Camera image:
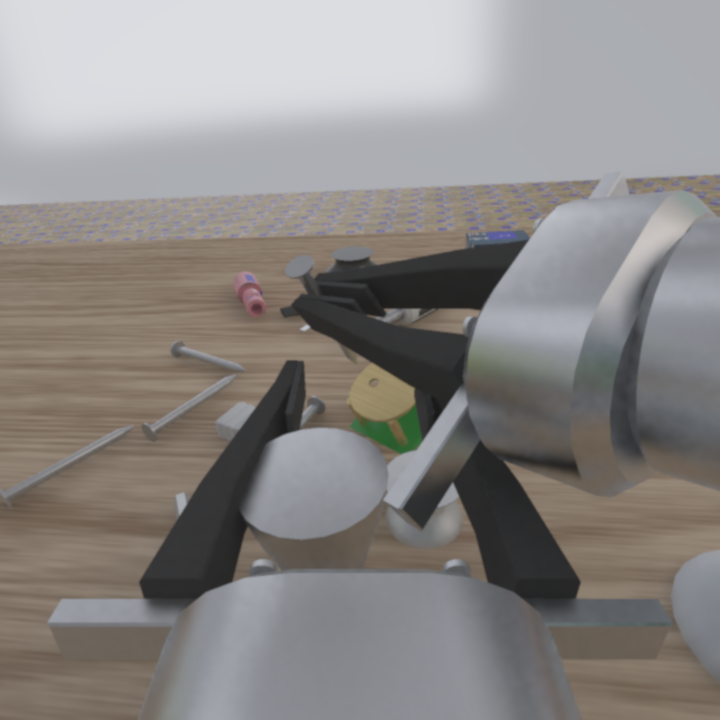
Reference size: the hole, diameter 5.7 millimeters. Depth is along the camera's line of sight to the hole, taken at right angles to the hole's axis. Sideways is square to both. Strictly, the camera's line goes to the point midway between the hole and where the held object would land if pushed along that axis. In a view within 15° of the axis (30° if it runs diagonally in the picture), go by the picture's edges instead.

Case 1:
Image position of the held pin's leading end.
[356, 363]

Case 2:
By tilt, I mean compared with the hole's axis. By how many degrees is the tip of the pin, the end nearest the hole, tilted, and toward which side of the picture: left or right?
2° to the right

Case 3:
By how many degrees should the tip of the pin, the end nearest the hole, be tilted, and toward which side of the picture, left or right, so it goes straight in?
2° to the left

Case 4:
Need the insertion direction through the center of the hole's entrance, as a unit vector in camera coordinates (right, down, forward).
[0.32, 0.62, 0.71]

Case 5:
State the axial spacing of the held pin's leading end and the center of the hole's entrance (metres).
0.0197 m

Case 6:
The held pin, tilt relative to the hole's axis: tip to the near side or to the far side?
far side

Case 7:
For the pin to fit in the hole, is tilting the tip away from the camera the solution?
No

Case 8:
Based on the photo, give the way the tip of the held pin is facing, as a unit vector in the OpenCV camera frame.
[0.33, 0.57, 0.75]

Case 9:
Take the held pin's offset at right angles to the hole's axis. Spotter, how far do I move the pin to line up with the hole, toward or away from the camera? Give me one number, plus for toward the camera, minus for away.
-1.4 mm

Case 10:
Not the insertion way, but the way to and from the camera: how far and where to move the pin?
1.4 mm farther from the camera

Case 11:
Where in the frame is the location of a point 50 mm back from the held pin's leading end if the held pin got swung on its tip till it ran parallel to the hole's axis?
[317, 289]

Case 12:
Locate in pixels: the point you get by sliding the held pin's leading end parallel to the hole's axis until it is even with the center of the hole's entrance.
[369, 387]

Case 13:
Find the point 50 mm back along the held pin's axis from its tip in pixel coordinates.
[315, 294]

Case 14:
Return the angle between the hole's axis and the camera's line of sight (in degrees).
41°
